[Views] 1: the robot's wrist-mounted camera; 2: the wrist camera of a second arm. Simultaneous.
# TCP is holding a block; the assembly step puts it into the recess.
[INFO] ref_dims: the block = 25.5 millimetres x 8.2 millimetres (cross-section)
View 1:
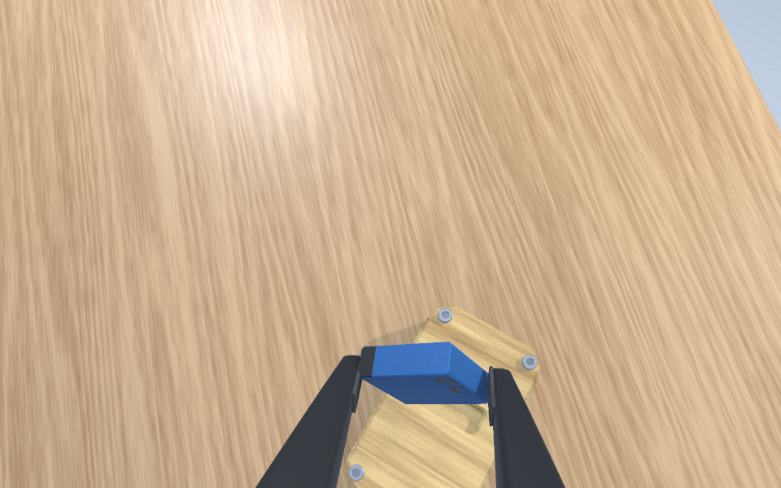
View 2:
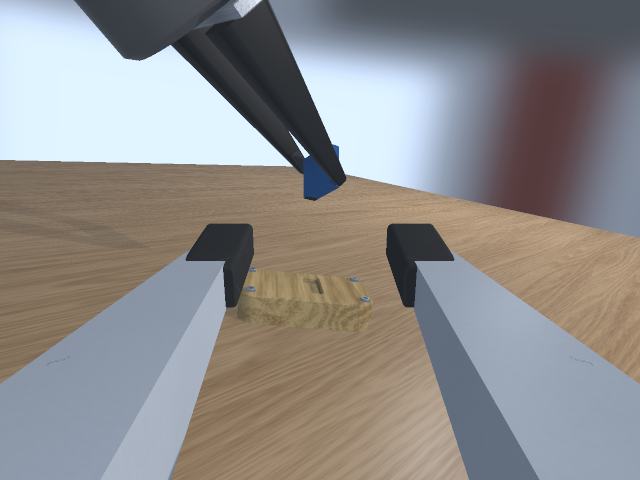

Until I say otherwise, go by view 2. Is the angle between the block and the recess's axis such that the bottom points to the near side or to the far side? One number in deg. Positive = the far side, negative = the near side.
-30
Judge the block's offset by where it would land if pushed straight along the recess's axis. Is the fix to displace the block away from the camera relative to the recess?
No
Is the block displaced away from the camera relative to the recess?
Yes
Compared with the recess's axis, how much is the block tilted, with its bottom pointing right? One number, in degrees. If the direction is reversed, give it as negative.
8
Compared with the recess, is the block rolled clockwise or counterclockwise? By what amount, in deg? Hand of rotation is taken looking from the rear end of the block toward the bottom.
Counterclockwise, 25°
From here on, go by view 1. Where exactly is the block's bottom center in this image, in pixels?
[446, 389]
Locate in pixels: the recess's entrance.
[444, 404]
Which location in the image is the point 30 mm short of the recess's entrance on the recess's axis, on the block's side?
[449, 395]
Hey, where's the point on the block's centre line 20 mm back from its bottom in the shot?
[410, 365]
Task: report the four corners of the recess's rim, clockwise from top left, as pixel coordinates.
[418, 373], [484, 412], [472, 436], [405, 396]
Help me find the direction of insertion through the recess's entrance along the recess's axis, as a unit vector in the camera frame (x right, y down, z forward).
[0.04, 0.33, 0.94]
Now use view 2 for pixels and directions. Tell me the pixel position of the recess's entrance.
[311, 284]
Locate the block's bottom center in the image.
[321, 193]
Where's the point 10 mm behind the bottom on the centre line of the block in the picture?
[320, 176]
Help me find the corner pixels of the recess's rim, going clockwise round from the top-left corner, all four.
[302, 276], [317, 277], [322, 293], [305, 291]
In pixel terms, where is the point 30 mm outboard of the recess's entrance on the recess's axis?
[318, 234]
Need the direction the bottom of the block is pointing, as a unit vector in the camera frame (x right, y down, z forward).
[0.01, 0.96, -0.27]
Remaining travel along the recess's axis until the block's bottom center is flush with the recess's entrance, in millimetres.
53 mm
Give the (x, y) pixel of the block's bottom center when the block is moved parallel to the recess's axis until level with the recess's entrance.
[308, 283]
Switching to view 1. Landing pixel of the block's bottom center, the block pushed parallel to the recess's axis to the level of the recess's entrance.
[439, 407]
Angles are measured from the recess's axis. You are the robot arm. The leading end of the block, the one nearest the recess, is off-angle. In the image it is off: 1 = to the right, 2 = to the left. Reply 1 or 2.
1
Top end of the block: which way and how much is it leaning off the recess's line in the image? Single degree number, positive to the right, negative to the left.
-28°
